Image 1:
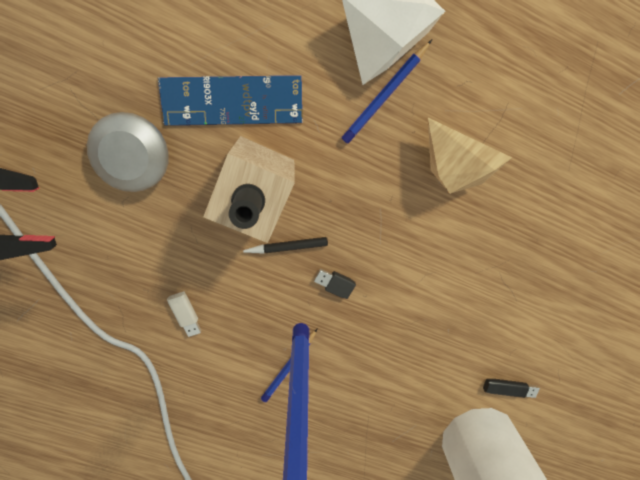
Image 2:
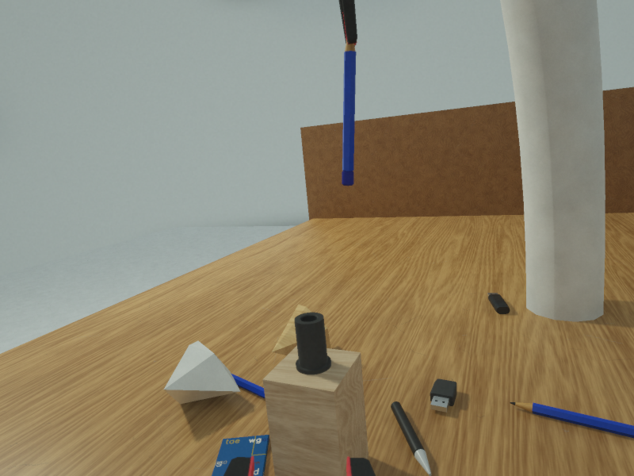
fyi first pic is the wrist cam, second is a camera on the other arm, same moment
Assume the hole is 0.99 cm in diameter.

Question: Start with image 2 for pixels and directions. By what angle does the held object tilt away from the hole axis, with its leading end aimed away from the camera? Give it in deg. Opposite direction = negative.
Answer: +2.6
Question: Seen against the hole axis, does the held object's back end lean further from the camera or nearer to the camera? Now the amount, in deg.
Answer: 2.6 degrees nearer
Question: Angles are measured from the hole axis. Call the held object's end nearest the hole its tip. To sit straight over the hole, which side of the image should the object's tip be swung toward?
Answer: Right
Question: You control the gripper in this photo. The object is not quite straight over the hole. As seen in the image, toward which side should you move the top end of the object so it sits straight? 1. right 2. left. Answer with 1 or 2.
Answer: 2
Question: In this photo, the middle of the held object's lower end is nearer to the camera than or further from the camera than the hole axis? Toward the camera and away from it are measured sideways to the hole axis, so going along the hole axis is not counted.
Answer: Further
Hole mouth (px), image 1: x=243, y=214
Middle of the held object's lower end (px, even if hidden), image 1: x=301, y=328
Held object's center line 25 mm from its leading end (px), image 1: x=299, y=365
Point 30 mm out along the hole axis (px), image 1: x=238, y=232
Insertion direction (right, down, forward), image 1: [-0.05, -0.37, 0.93]
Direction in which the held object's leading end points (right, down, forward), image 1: [0.00, -0.46, 0.89]
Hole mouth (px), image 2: x=309, y=318
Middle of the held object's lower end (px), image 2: x=347, y=185
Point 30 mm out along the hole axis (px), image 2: x=304, y=269
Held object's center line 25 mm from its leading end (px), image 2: x=348, y=145
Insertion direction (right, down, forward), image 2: [0.09, 0.98, 0.18]
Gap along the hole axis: 74 mm
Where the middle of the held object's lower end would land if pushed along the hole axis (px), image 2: x=356, y=295
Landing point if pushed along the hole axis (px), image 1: x=298, y=262
